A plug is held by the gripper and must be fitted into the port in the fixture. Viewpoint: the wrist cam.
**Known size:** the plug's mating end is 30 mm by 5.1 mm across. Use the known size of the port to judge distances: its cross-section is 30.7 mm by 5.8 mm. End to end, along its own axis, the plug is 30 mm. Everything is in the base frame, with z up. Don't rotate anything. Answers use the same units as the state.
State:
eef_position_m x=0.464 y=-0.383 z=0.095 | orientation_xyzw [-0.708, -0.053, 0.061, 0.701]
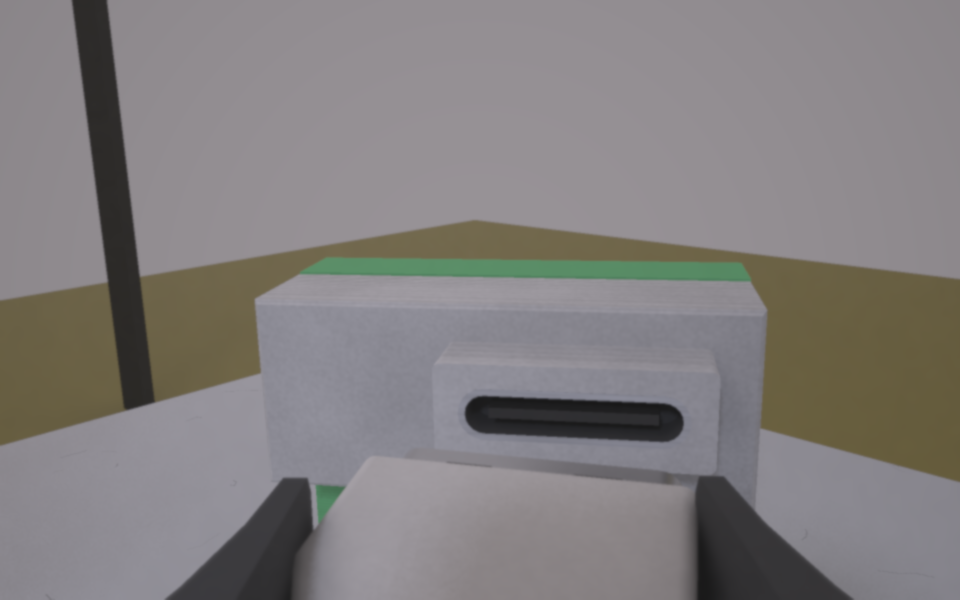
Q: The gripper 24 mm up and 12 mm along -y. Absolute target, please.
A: x=0.464 y=-0.395 z=0.119
